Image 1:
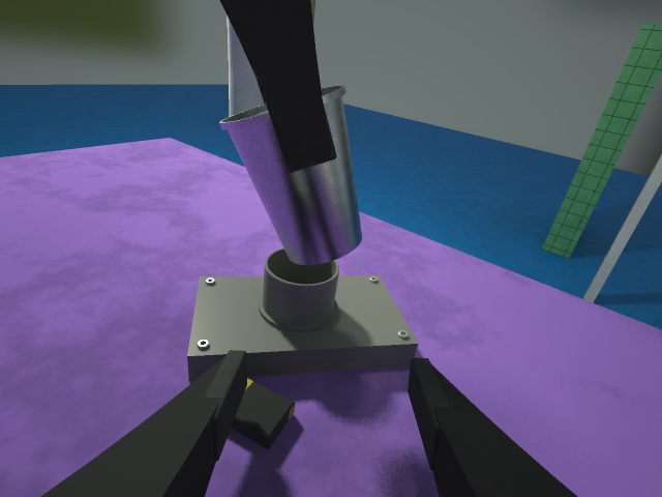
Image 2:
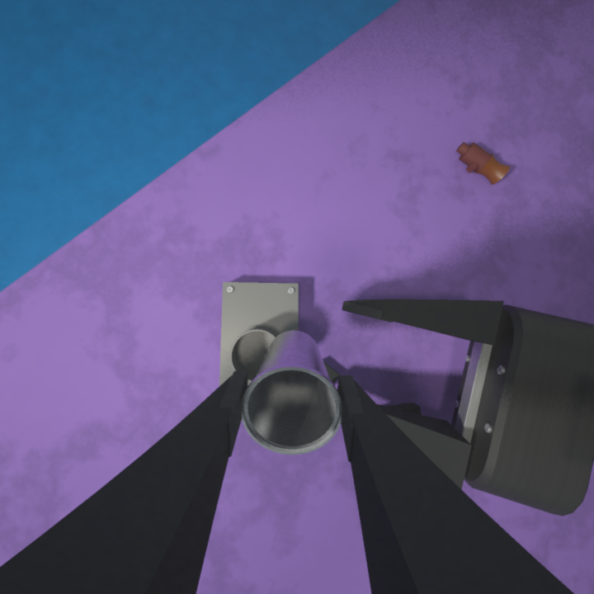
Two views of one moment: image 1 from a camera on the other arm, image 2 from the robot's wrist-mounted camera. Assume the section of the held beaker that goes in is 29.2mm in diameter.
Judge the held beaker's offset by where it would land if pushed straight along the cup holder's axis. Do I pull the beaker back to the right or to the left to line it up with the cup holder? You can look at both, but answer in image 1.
left
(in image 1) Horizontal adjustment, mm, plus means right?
-8.1 mm
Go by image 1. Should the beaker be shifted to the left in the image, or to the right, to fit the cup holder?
It should be shifted to the left.
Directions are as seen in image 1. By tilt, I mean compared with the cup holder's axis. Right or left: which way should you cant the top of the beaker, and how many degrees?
Right, 22 degrees
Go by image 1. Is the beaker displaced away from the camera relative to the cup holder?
No
